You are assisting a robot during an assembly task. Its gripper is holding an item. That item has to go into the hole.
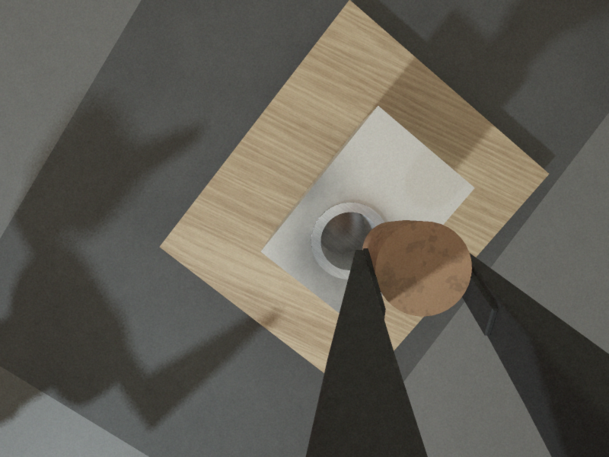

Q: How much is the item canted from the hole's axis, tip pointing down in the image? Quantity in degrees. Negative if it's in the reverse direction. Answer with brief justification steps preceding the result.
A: Tip at (391, 250)
30 mm back along its center line: (411, 262)
If it were straight, that would be at (411, 266)
The difference has a component of 4.1 px up in the image
At about 2.85 px/mm, that's 4.1 / 2.85 = 1.4 mm
Its tail end leans asin(1.4 / 30) = 3° that way, so its tip points down in the image
Final answer: 3

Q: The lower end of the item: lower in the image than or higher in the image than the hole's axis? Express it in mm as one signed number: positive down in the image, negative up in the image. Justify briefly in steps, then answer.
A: Tip at (391, 250), hole at (350, 241)
Gap along the axis ≈ 26.0 mm
Pushed straight in, it lands at (379, 240)
Its miss has a component of 0.7 px up in the image
Scale that way ≈ 2.02 px/mm
Offset = 0.7 / 2.02 = 0.3 mm
Final answer: -0.3

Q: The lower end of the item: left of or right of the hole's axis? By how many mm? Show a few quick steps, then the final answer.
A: Tip at (391, 250), hole at (350, 241)
Gap along the axis ≈ 26.0 mm
Pushed straight in, it lands at (379, 240)
Its miss has a component of 29.4 px right
Scale that way ≈ 2.04 px/mm
Offset = 29.4 / 2.04 = 14.4 mm
Final answer: 14.4 mm right
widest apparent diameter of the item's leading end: 58 px
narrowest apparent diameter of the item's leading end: 57 px
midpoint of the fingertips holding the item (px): (408, 259)
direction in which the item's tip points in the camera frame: [0.00, -0.08, 1.00]
